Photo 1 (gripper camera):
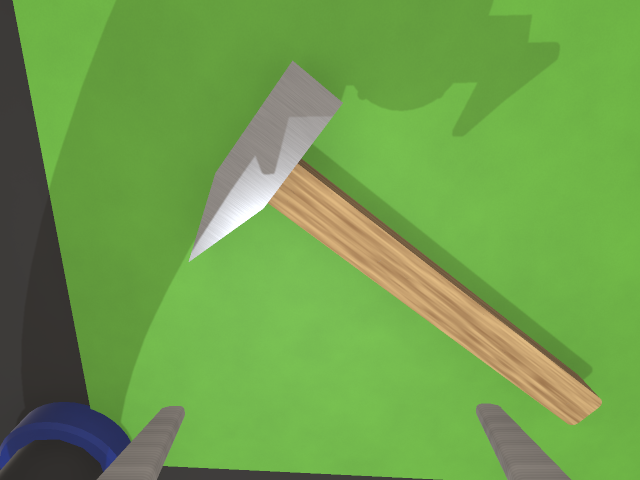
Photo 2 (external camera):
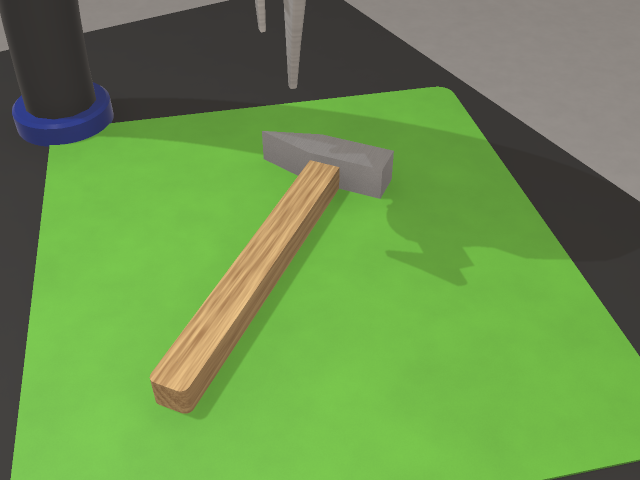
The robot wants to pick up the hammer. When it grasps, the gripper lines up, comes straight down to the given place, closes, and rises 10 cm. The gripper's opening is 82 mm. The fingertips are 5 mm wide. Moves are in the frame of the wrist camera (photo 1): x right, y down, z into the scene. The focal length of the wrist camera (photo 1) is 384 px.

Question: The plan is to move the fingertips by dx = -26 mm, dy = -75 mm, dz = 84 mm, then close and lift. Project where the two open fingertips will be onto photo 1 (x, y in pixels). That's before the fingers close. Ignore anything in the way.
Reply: (191, 187) and (354, 184)

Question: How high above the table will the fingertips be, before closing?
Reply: 32 mm

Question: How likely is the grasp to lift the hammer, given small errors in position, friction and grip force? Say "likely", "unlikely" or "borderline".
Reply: unlikely
